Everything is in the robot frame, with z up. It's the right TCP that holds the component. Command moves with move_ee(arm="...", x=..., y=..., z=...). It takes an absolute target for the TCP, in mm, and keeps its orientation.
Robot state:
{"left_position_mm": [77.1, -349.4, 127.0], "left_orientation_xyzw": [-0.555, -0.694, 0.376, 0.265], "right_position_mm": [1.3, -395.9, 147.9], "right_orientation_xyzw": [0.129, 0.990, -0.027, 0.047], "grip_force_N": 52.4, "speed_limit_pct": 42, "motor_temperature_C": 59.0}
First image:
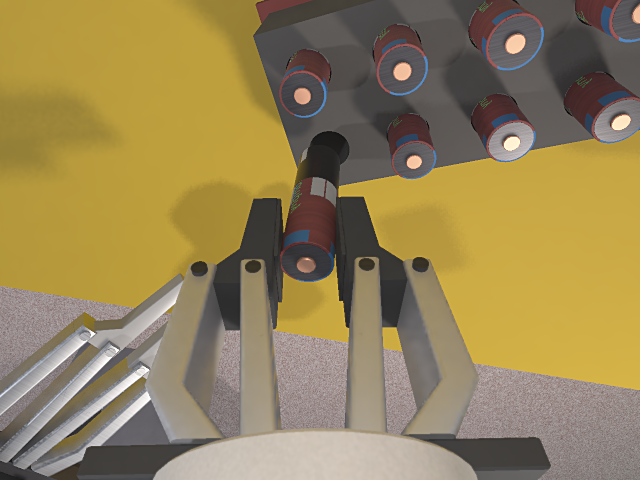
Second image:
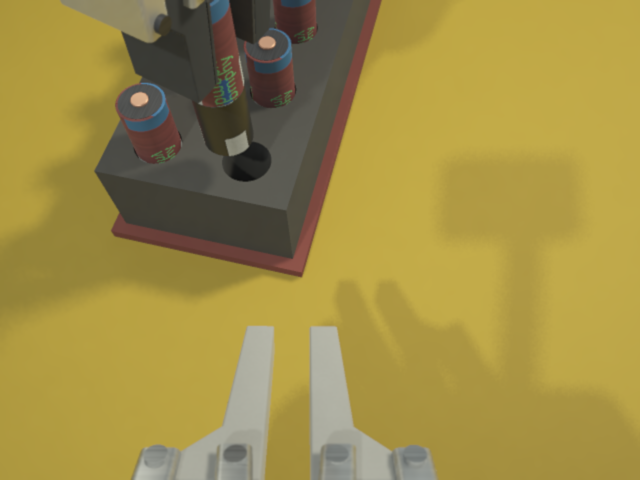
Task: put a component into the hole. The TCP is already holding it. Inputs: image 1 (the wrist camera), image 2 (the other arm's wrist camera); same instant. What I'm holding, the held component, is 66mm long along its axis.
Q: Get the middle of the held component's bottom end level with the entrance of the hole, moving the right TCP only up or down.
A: move_ee(arm="right", x=1.3, y=-395.9, z=130.1)
